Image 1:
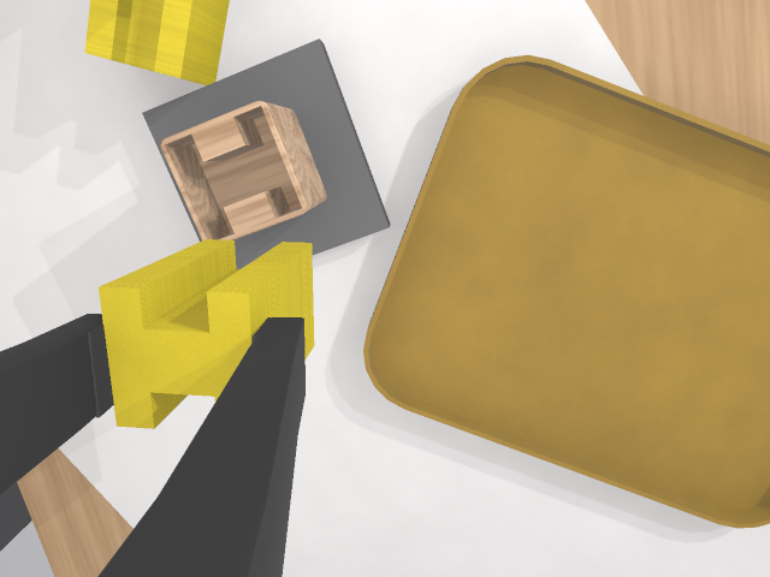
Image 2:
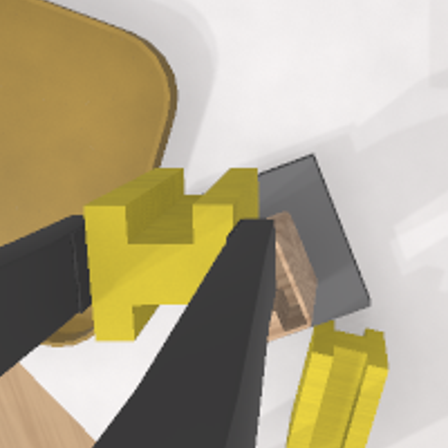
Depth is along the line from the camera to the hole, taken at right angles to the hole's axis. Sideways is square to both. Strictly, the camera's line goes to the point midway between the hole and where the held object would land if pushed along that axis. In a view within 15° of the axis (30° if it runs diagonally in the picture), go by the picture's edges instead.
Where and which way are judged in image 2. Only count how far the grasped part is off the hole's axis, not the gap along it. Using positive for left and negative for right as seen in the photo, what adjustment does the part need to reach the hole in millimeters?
-31.7 mm
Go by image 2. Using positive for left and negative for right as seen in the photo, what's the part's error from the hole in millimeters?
+31.7 mm
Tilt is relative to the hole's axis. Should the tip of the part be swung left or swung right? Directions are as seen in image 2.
It should be swung right.
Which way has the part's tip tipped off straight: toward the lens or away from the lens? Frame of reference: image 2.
Away from the lens, by 2.8°.
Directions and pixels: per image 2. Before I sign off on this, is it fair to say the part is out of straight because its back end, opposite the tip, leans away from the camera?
No
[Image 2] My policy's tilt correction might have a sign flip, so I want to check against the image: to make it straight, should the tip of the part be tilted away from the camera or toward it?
The tip should be tilted toward the camera.
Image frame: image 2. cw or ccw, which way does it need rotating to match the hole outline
ccw
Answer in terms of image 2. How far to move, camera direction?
28.5 mm away from the camera.
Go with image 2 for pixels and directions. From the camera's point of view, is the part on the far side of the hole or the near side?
The near side
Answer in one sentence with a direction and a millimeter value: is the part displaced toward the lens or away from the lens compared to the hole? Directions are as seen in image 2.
It is displaced 28.5 mm toward the lens.
